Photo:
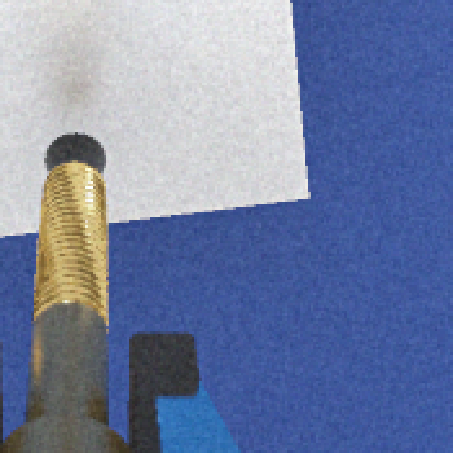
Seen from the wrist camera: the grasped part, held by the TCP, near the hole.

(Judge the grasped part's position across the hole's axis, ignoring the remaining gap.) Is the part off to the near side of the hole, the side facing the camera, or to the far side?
near
